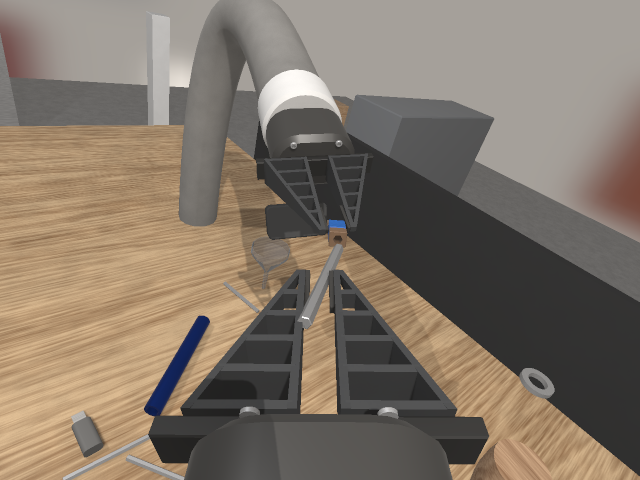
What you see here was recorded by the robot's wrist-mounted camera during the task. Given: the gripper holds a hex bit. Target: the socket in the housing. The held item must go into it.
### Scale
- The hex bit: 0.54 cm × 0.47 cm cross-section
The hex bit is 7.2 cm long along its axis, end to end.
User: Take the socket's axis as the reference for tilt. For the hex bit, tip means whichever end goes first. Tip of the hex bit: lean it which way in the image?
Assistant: Left

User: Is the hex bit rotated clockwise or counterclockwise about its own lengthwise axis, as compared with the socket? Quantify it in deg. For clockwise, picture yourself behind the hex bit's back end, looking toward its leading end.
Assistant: Hard to tell from this view: probably between 25° clockwise and 3° counterclockwise. A closer look or another angle would help.

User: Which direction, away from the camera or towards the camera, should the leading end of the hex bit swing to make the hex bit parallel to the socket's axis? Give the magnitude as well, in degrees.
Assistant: towards, 3°

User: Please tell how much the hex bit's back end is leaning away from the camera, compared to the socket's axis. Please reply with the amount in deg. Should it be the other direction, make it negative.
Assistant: -3

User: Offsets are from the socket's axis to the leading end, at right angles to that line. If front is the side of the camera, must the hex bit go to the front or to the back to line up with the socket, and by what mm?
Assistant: To the back, 6.7 mm.

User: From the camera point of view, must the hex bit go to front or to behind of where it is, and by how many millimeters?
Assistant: To behind, 6.7 mm
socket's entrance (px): (337, 239)
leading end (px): (338, 248)
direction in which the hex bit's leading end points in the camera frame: [0.21, -0.35, 0.91]
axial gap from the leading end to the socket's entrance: 29.3 mm
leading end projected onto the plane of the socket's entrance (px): (336, 229)
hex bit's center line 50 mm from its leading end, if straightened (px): (345, 296)
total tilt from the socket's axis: 13°
